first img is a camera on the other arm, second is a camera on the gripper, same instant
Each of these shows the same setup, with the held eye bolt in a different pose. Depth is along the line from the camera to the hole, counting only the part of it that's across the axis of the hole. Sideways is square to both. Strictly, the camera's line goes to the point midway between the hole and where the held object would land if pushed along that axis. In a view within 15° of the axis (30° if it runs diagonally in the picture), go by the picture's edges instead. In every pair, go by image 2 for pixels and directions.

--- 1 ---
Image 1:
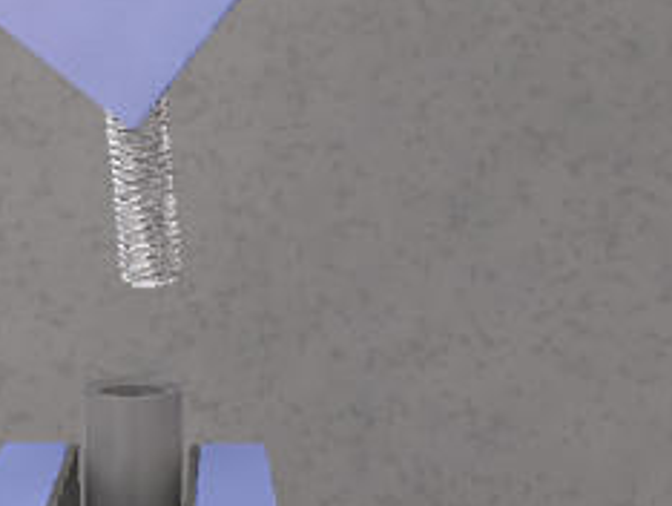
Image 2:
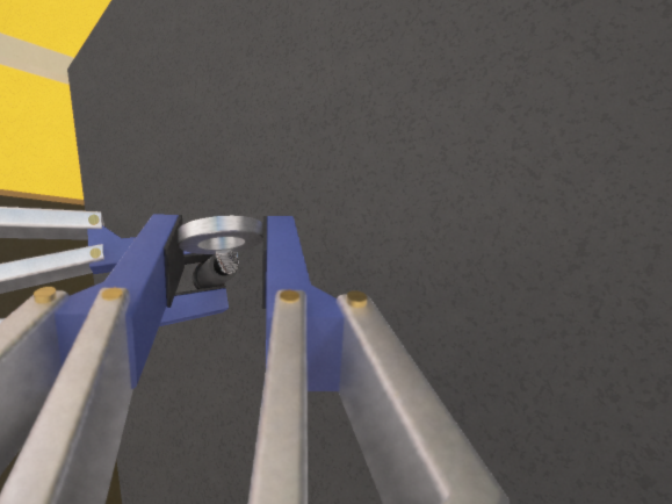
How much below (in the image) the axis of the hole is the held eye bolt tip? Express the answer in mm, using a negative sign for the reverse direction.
3
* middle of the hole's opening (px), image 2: (224, 265)
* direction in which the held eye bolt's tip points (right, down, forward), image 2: [0.00, 0.40, 0.92]
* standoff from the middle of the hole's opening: 15 mm

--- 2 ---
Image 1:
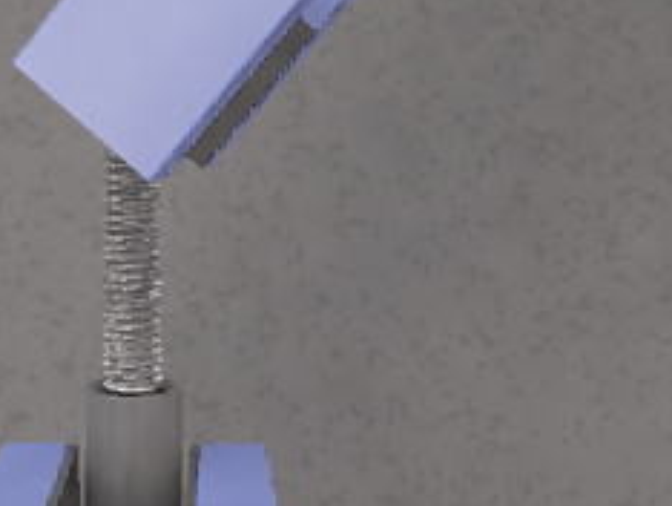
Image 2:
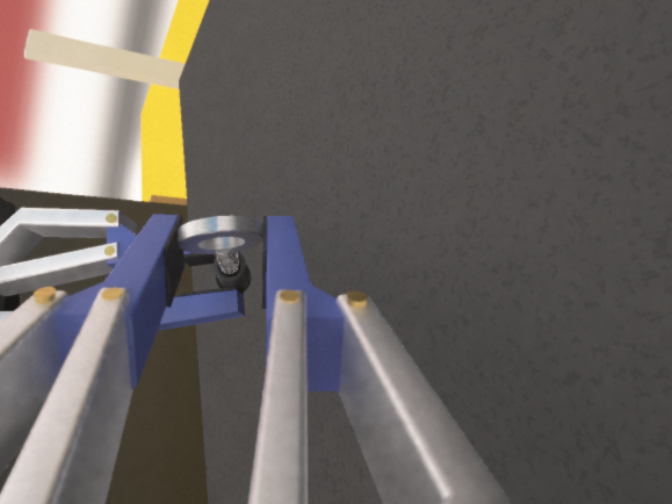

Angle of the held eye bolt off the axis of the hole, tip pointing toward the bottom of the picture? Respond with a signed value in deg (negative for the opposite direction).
0

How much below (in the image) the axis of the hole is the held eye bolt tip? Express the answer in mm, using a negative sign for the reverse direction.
0
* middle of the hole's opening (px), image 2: (229, 264)
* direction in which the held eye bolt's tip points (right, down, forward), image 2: [0.00, 0.40, 0.92]
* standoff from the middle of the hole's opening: 0 mm

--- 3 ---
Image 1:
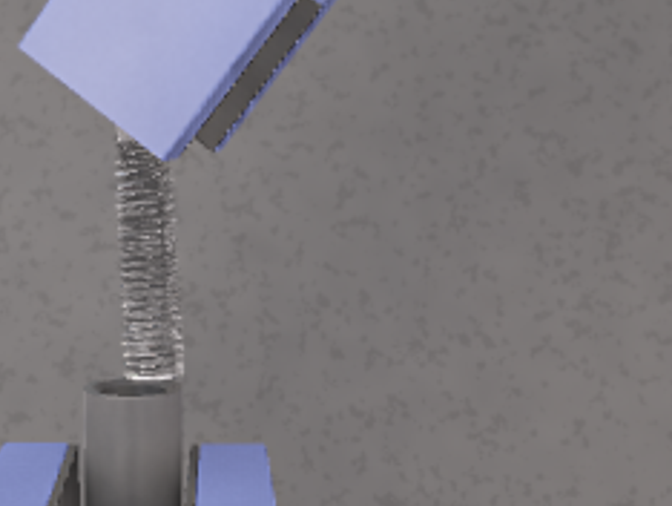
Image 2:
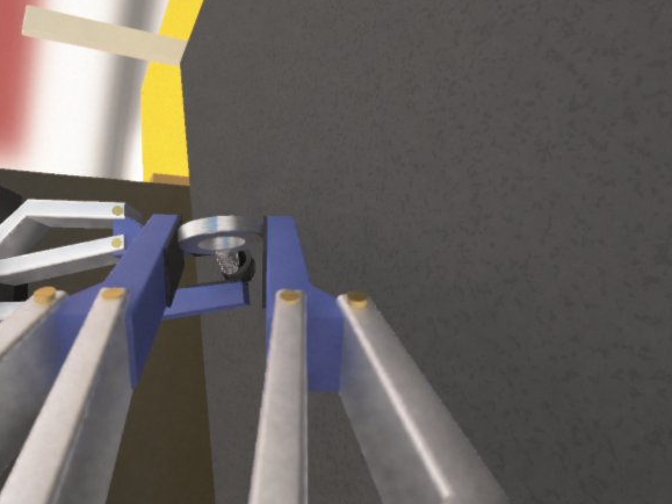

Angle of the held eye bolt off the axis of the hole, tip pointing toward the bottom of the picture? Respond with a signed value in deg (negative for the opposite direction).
3

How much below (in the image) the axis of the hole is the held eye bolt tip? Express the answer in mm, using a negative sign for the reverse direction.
3
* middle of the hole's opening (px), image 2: (235, 257)
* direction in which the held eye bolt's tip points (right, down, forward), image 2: [0.00, 0.40, 0.92]
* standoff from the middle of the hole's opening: 2 mm

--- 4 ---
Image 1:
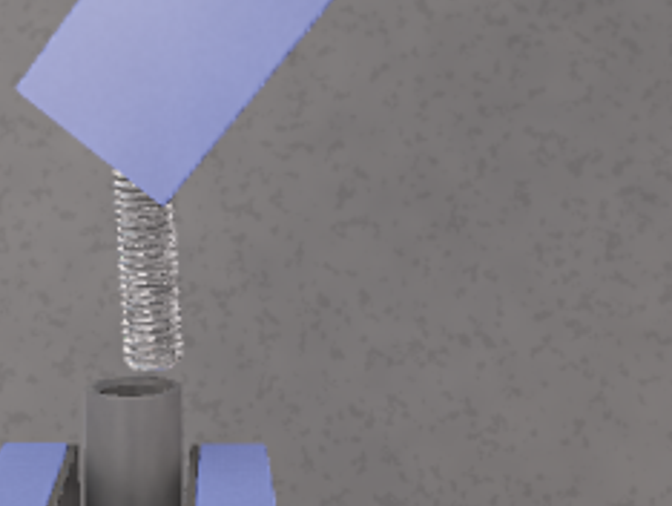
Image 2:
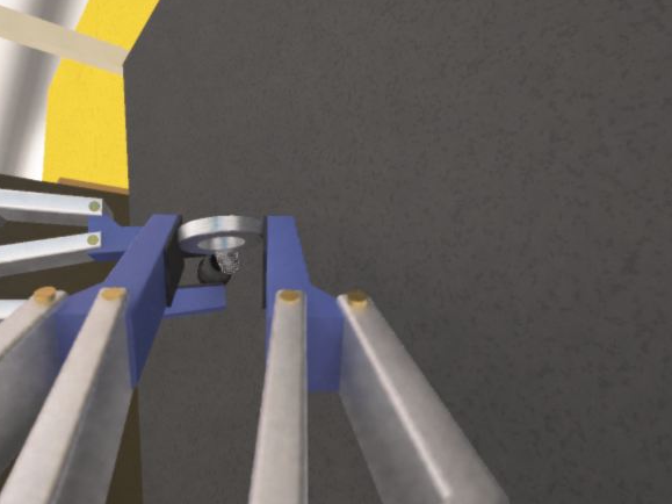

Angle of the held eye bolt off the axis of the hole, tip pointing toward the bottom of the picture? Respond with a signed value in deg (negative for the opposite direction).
1

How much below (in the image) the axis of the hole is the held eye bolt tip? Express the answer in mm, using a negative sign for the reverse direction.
2
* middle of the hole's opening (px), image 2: (221, 260)
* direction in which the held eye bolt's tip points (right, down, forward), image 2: [0.00, 0.40, 0.92]
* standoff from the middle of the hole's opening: 3 mm

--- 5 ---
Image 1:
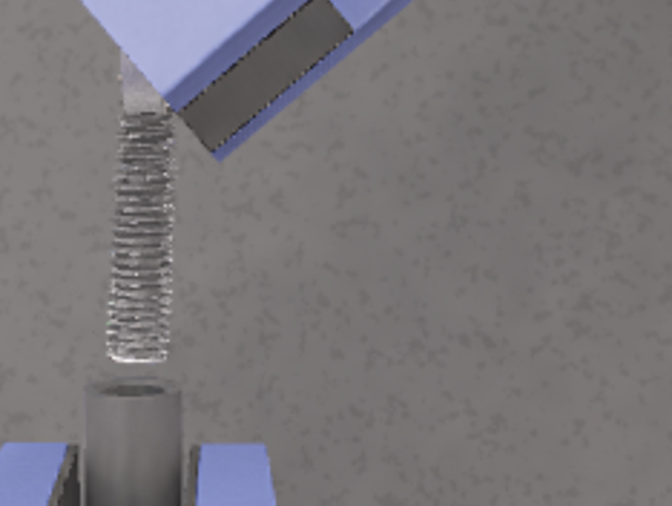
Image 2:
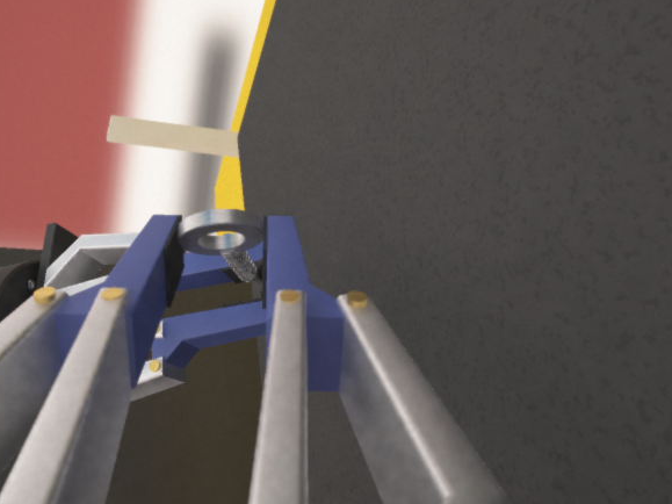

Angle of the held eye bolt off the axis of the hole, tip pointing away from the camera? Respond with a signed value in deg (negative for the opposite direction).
3
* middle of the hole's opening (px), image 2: (268, 271)
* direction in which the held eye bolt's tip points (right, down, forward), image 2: [0.16, 0.48, 0.86]
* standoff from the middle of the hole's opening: 6 mm
